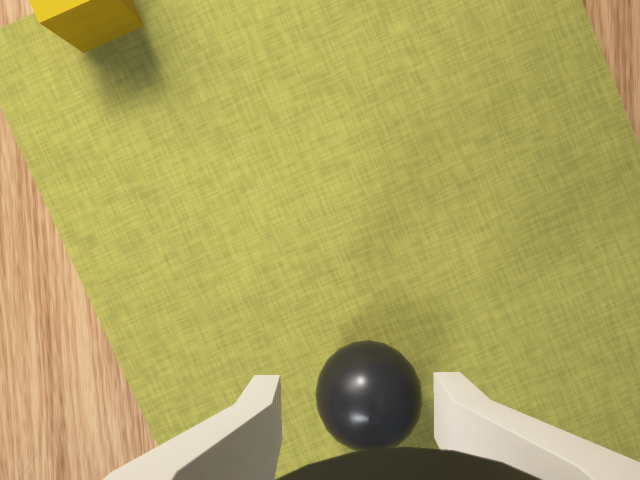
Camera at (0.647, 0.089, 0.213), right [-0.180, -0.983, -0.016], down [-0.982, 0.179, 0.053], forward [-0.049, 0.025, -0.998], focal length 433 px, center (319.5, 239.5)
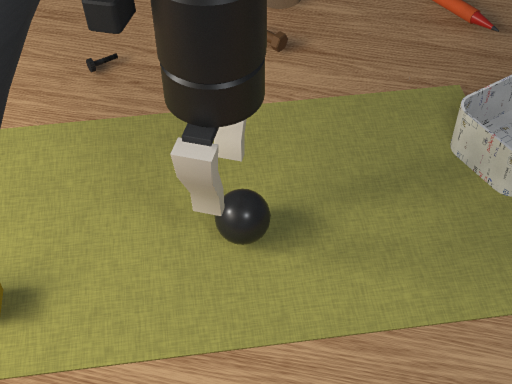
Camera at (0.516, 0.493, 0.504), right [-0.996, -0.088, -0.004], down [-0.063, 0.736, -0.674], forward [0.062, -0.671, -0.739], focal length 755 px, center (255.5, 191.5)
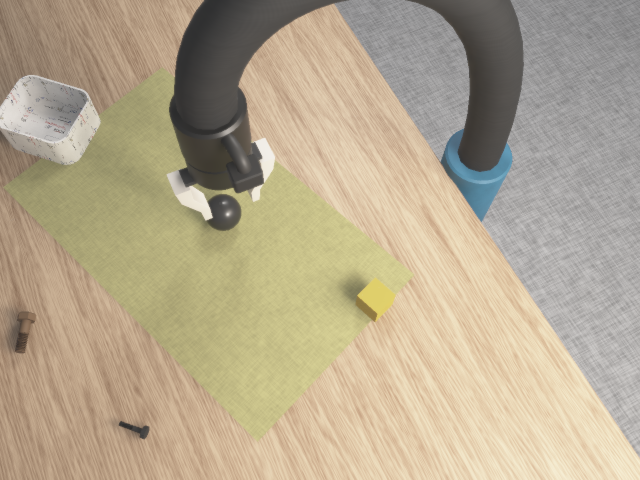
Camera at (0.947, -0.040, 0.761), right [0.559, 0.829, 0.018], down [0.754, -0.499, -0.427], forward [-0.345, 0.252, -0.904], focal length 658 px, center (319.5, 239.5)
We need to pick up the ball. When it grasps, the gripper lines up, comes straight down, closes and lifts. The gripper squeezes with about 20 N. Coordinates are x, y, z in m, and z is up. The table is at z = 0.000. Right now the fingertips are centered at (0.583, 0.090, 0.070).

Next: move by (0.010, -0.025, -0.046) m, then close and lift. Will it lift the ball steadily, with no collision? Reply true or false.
false

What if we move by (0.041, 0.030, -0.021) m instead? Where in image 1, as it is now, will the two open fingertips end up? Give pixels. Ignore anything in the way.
(190, 293) and (323, 290)

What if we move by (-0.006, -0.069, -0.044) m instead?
(451, 348) and (570, 346)

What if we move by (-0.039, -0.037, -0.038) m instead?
(393, 441) and (514, 440)

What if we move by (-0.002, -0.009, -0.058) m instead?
(314, 353) and (423, 351)

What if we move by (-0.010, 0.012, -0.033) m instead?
(265, 402) and (389, 400)

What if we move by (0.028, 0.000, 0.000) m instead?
(266, 327) and (419, 324)
